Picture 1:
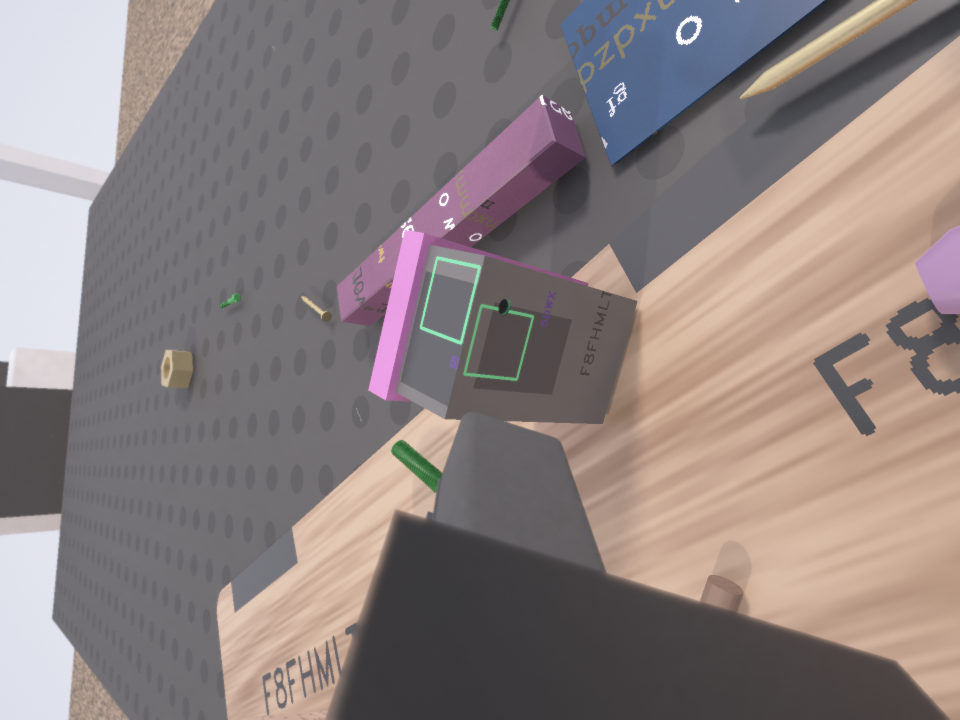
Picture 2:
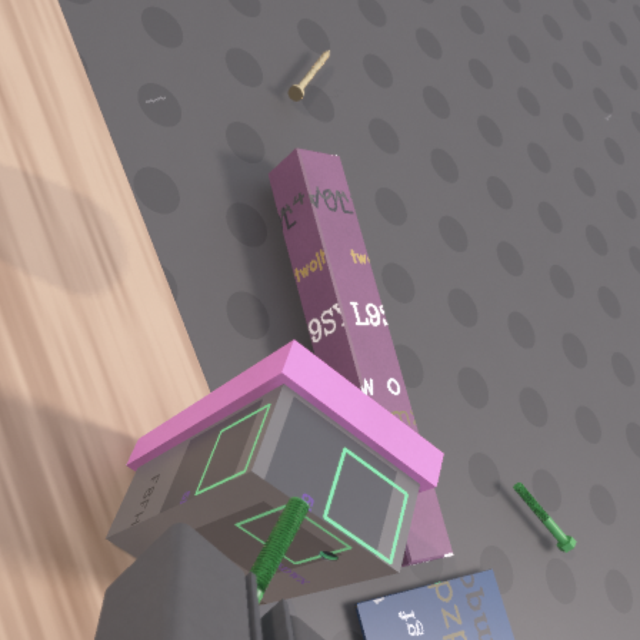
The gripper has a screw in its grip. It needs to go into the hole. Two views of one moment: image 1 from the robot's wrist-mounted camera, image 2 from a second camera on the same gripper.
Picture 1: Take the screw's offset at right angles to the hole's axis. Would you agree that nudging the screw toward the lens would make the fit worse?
Yes

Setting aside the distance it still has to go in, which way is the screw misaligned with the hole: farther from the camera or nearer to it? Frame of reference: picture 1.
Nearer

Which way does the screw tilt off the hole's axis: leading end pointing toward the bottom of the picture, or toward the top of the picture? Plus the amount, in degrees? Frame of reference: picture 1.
up, 7 degrees

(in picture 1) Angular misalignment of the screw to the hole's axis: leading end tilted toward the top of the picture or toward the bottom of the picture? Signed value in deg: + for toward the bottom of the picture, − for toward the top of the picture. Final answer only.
-7

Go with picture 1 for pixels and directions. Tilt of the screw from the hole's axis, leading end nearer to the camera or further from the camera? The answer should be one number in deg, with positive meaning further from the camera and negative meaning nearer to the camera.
-6

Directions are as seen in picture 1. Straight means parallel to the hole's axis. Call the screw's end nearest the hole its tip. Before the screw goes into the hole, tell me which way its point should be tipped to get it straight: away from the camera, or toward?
Away
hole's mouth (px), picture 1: (505, 307)
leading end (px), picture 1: (398, 447)
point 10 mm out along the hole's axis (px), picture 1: (540, 317)
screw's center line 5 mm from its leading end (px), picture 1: (416, 463)
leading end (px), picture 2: (299, 503)
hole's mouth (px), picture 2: (328, 556)
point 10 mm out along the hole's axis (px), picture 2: (314, 608)
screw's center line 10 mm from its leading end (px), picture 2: (266, 564)
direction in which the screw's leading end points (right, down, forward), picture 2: [0.49, -0.71, 0.50]
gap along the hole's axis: 12 mm
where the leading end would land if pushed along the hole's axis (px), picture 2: (322, 431)
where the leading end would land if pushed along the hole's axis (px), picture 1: (361, 422)

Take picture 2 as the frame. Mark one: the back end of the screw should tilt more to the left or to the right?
right

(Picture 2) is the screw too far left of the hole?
yes

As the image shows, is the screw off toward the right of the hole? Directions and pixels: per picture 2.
No
